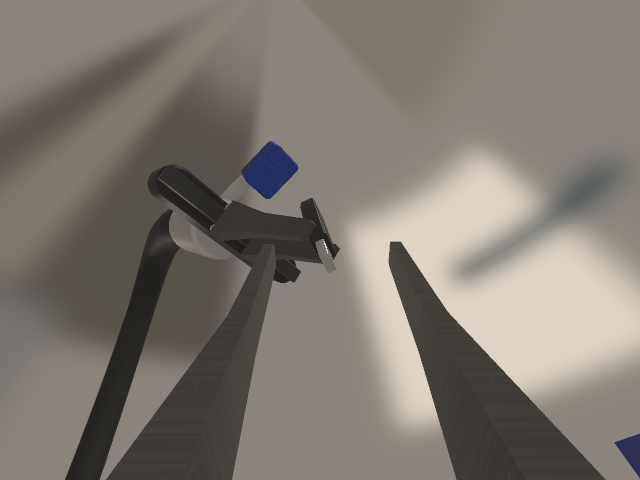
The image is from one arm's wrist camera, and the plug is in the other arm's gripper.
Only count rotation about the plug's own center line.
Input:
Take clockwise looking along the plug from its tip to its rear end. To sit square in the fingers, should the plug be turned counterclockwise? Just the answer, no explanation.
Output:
yes
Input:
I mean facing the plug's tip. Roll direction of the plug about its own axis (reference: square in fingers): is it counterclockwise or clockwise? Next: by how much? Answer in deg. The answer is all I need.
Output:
clockwise, 16°
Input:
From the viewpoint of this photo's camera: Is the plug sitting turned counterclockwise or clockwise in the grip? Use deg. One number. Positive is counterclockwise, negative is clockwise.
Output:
-16
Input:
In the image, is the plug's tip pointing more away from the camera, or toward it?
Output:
toward
